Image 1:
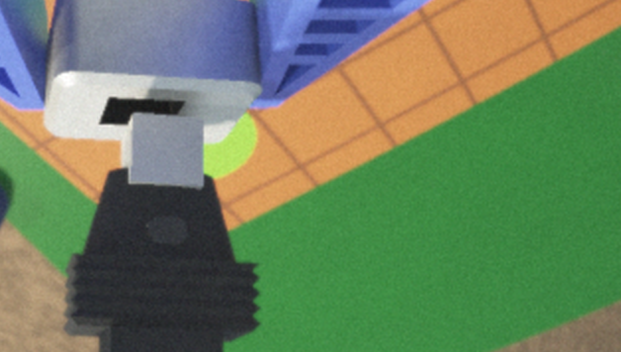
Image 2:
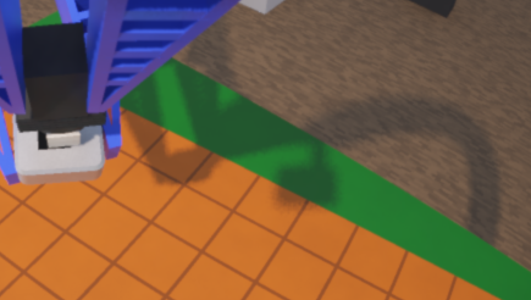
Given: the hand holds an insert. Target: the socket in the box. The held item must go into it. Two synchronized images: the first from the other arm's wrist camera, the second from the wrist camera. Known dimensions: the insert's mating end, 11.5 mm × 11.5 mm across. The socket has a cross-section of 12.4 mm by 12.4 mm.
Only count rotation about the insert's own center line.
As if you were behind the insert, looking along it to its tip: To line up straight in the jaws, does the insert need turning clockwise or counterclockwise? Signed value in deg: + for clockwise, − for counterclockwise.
+3.7
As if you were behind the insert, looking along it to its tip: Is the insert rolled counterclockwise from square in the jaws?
yes
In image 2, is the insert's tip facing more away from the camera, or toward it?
away
